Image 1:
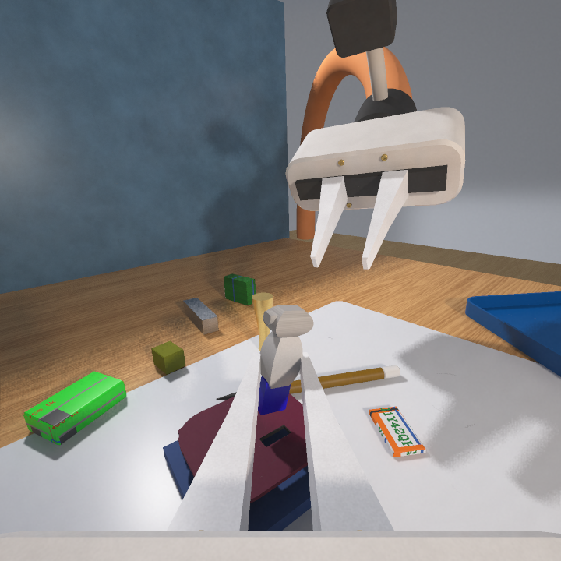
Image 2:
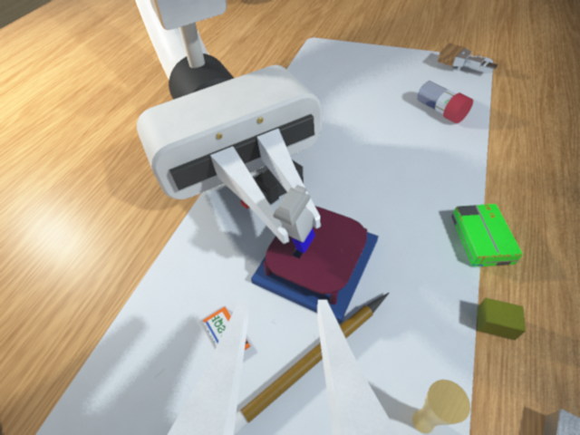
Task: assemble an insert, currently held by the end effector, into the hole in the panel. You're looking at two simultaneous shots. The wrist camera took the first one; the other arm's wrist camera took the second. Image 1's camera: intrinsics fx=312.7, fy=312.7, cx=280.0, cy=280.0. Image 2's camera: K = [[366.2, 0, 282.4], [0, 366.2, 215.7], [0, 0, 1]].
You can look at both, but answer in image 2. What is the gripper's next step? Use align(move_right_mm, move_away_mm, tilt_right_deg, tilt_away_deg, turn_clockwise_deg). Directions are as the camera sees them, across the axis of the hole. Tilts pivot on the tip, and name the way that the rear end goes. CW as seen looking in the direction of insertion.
align(-4.4, 3.7, 9, 9, -5)

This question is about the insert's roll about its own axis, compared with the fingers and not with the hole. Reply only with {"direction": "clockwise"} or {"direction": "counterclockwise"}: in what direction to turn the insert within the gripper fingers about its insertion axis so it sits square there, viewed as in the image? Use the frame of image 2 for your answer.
{"direction": "clockwise"}

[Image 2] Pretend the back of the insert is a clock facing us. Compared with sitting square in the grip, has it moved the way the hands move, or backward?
It has moved backward, 30°.

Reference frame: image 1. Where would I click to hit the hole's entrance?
(275, 435)

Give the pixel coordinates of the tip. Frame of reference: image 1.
(270, 409)

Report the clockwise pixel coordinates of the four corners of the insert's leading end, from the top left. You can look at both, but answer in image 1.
(256, 408), (279, 403), (284, 409), (260, 415)

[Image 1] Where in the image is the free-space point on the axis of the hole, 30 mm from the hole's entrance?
(273, 387)

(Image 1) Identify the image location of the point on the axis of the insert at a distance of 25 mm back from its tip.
(278, 367)

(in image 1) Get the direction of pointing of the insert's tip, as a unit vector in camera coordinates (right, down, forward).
[-0.18, 0.95, 0.25]

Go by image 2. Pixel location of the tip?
(306, 243)

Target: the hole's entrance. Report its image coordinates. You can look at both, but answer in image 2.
(300, 248)

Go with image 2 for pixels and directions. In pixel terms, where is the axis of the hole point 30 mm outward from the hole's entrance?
(299, 224)

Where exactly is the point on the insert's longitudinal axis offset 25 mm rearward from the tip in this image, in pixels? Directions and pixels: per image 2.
(299, 226)

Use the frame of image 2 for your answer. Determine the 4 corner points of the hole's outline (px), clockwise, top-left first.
(301, 239), (308, 242), (299, 258), (291, 255)

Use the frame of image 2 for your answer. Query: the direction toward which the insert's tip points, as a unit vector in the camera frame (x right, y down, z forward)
[0.22, 0.49, 0.85]

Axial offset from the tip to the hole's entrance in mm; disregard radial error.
12.6 mm

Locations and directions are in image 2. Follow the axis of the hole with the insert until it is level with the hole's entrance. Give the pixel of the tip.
(306, 252)

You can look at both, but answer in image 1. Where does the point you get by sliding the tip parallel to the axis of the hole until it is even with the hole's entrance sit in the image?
(271, 428)
